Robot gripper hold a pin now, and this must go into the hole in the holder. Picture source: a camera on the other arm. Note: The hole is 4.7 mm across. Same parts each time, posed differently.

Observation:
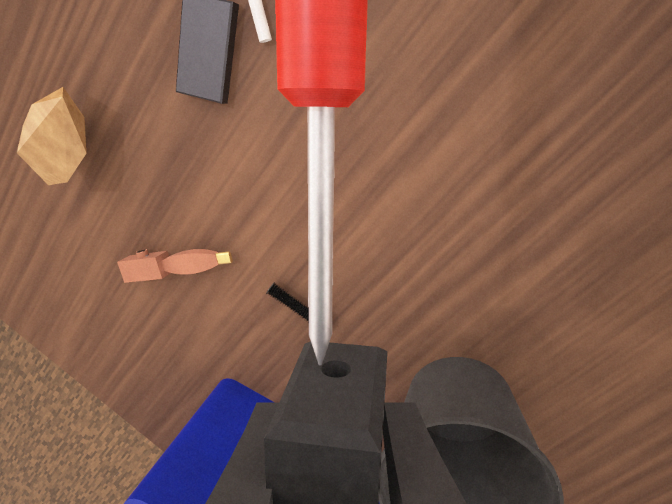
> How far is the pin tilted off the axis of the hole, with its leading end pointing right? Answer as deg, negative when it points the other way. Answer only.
0
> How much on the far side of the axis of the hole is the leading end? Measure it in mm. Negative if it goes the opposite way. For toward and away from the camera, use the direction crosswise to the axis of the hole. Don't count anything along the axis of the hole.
0

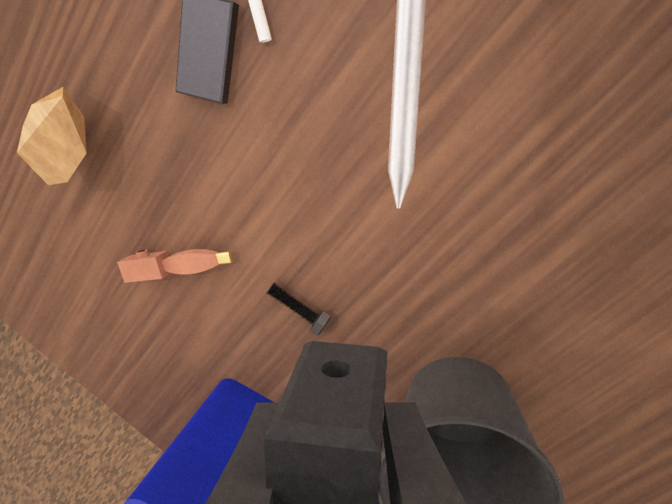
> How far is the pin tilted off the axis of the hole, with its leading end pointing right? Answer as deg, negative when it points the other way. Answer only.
0
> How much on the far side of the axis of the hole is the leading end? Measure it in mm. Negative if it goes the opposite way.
3

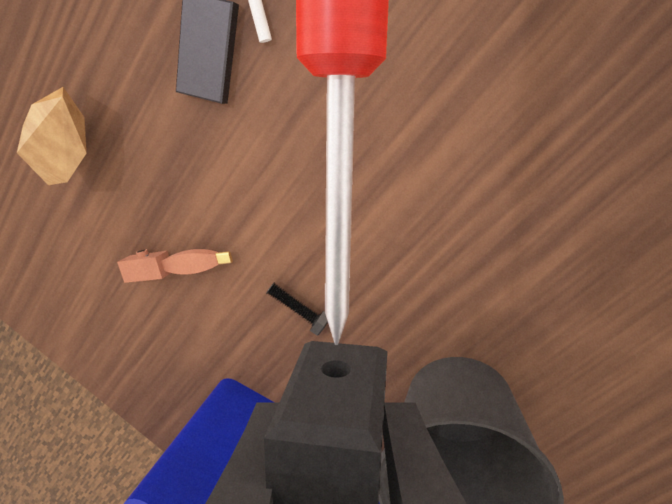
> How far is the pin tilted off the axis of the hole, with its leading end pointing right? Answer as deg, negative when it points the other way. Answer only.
0
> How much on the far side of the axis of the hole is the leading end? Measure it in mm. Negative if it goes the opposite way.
0

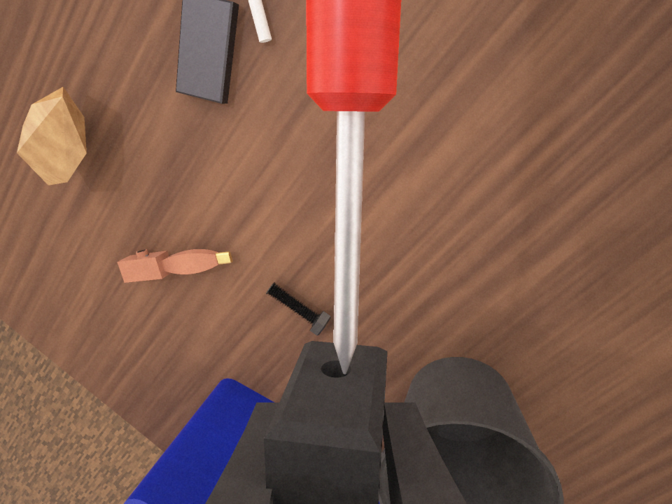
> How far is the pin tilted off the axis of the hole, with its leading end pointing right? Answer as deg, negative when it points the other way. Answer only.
0
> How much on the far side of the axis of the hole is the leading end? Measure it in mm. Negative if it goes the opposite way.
-1

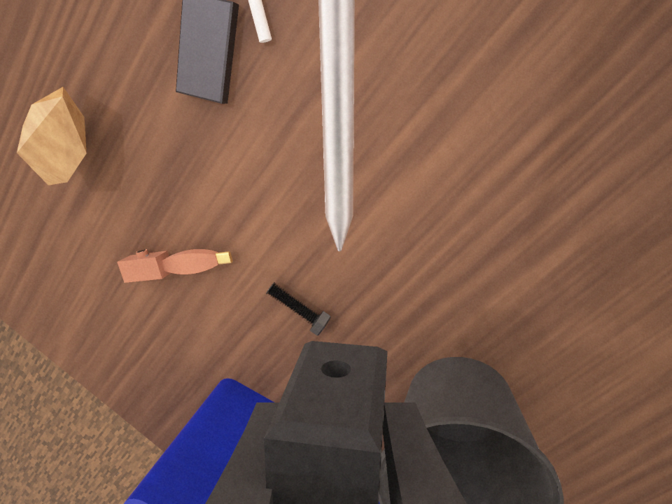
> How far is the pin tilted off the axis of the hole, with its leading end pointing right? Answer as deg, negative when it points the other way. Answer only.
1
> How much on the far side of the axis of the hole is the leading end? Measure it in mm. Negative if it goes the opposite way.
-3

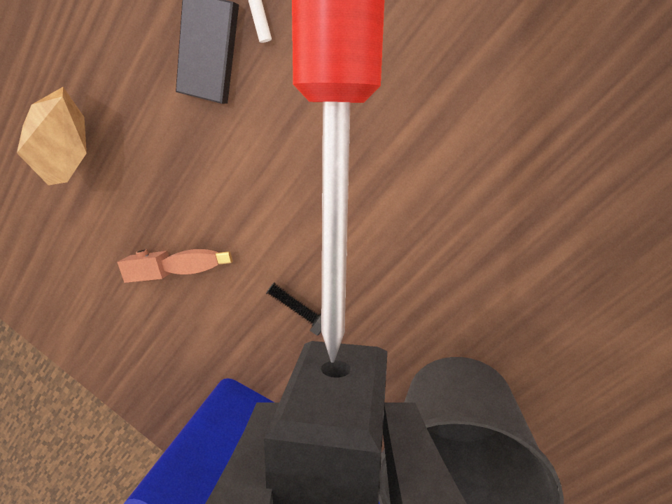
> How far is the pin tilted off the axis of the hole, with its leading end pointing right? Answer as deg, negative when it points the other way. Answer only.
0
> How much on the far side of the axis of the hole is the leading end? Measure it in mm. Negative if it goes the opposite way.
0
